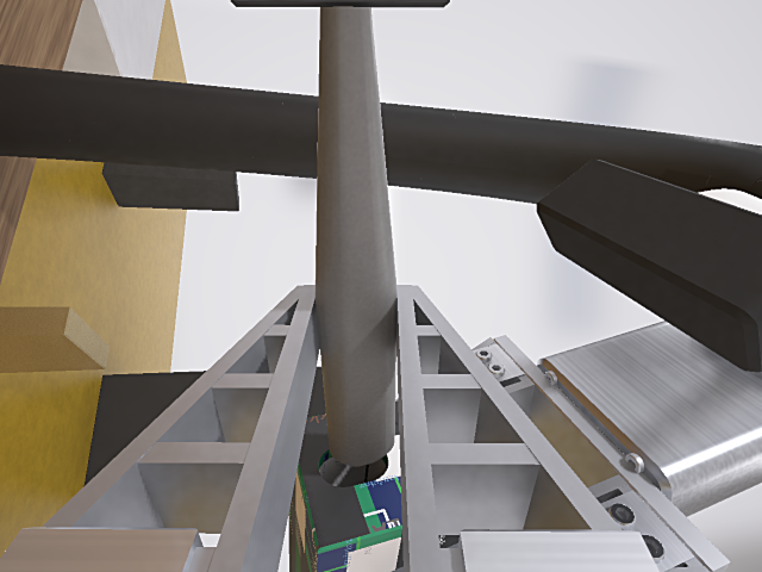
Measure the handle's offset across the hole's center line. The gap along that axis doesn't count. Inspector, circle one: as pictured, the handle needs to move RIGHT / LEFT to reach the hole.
Left

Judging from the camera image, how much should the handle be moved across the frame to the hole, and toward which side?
1.8 mm toward the left

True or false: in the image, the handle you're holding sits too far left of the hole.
False

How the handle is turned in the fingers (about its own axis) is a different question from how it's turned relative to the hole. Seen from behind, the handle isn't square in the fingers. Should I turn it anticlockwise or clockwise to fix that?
clockwise

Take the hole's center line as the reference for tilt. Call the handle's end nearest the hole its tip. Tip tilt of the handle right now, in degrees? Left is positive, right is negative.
-5°

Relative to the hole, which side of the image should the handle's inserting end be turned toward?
Left

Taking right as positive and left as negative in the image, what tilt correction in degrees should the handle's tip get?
-5°

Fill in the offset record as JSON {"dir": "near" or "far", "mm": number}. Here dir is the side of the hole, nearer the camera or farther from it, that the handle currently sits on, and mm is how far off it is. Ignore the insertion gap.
{"dir": "far", "mm": 2.3}

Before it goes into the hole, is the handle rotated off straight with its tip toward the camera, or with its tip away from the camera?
It's rotated with its tip away from the camera.

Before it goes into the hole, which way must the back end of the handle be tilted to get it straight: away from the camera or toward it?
The back end must be tilted 2° away from the camera.

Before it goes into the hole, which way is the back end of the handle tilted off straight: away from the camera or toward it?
The back end is tilted 2° toward the camera.
